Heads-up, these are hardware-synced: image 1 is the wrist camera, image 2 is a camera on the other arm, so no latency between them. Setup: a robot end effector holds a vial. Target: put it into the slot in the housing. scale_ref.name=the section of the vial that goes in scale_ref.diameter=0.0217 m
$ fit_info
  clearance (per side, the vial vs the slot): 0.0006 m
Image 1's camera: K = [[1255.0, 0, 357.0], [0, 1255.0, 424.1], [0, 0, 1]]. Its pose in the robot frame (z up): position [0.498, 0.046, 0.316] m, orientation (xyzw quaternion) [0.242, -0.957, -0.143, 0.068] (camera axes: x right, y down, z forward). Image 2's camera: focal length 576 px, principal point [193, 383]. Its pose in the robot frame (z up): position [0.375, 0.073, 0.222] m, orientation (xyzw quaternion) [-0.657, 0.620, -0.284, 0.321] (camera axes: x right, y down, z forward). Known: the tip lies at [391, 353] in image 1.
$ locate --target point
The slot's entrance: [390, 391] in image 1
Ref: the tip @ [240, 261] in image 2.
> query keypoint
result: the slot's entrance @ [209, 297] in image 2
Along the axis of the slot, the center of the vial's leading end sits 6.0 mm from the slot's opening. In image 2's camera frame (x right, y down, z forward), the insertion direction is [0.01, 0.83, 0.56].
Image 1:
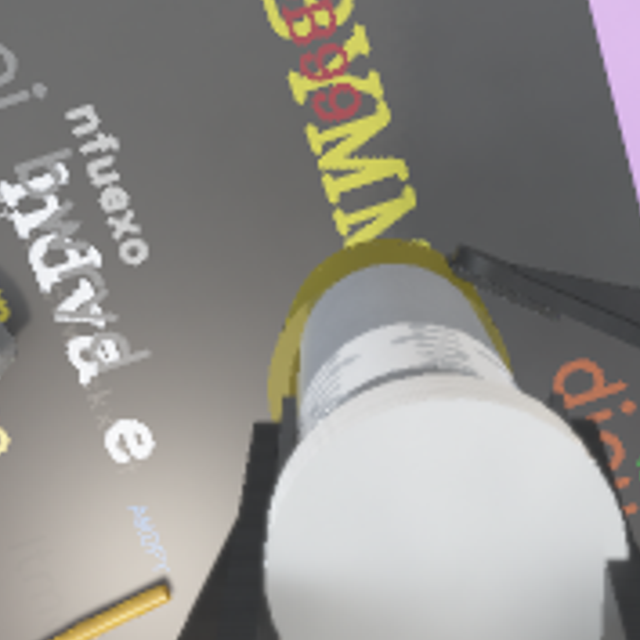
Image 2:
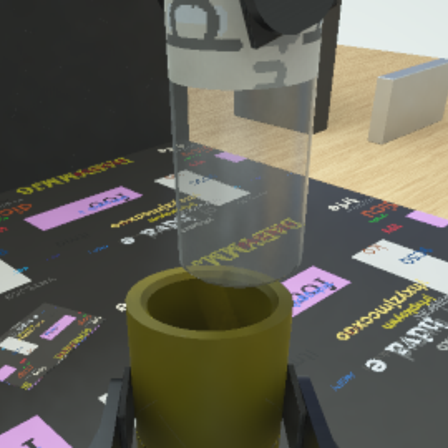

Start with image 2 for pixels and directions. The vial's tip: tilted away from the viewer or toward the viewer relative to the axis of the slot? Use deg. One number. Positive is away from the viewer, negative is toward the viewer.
4.1
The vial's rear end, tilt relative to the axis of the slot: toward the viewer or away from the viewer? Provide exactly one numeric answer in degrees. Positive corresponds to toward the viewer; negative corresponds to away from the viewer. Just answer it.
4.1
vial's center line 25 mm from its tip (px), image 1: [408, 418]
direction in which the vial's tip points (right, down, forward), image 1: [-0.04, -0.31, 0.95]
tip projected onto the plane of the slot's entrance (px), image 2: [238, 291]
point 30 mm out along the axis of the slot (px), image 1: [394, 460]
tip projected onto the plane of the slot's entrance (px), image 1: [391, 343]
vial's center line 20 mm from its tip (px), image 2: [241, 144]
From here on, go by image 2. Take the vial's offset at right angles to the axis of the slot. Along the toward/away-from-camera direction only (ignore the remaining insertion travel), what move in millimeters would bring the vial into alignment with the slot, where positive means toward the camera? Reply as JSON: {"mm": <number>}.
{"mm": 2.8}
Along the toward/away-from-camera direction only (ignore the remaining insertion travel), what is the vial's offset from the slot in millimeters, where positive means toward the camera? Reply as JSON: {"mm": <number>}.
{"mm": -2.8}
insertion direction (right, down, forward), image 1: [0.01, -0.26, 0.97]
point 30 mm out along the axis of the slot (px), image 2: [211, 118]
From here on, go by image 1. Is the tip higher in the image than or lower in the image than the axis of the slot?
higher
